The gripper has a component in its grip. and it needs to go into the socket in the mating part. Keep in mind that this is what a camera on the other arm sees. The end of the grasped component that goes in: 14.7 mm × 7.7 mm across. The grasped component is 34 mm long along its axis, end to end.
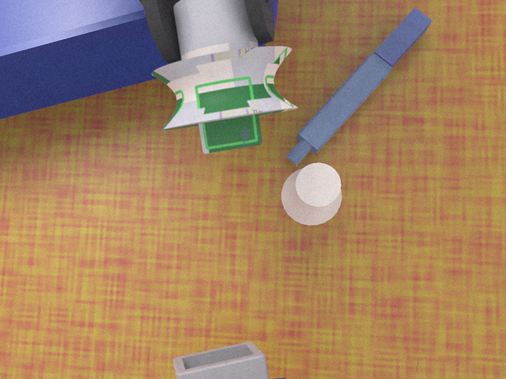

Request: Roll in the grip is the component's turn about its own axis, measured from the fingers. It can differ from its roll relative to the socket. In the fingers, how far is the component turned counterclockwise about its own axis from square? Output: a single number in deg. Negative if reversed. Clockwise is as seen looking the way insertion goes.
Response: 12
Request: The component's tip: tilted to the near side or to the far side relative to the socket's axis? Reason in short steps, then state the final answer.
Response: If it were straight, the component would be seen about 97° from end-on
It's seen about 89° from end-on
Its back end leans 97 - 89 = 8° to the near side, so its tip points to the far side
Final answer: Far side
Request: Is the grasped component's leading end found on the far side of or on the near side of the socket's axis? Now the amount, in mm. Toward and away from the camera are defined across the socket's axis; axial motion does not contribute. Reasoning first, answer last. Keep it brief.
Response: Tip at (232, 148), socket at (216, 356)
Gap along the axis ≈ 49.6 mm
Pushed straight in, it lands at (266, 339)
Its miss has a component of 8.1 px to the far side
Scale that way ≈ 1.13 px/mm
Offset = 8.1 / 1.13 = 7.2 mm
Final answer: 7.2 mm to the far side
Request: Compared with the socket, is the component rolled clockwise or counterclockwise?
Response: Clockwise
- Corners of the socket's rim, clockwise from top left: (181, 358), (245, 344), (254, 354), (185, 369)
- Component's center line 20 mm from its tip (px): (221, 65)
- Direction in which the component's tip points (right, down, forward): [0.15, 0.96, 0.22]
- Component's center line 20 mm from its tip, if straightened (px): (219, 69)
